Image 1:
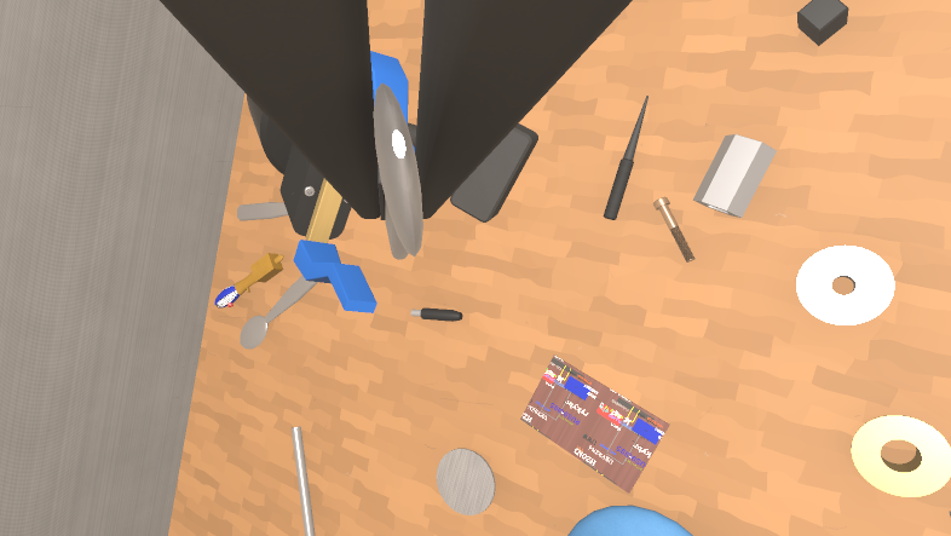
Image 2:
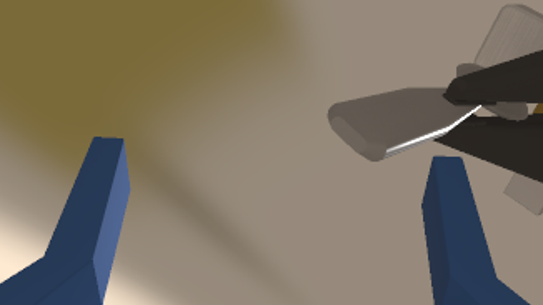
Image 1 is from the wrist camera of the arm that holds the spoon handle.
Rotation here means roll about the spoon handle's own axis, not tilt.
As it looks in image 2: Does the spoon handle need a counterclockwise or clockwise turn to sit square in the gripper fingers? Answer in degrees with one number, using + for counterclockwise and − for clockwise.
+11.7
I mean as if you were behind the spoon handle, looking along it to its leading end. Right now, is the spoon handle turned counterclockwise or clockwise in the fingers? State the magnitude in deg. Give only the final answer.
Counterclockwise, 11.7°
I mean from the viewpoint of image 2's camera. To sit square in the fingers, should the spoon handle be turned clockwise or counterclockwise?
Counterclockwise
